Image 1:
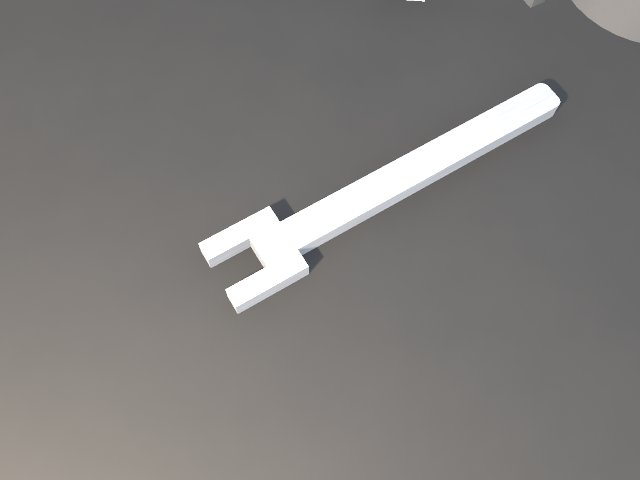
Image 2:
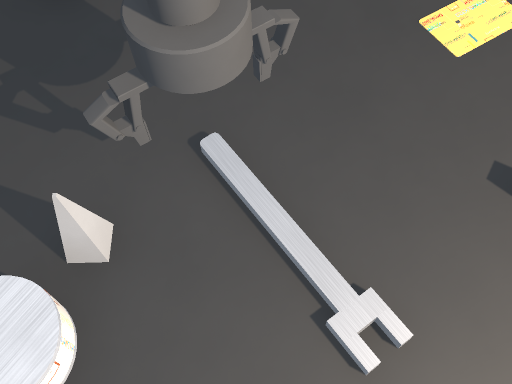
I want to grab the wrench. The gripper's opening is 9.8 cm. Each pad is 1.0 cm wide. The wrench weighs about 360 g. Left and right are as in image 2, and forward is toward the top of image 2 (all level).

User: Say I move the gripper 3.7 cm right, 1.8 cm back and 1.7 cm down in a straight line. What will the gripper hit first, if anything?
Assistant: Nothing
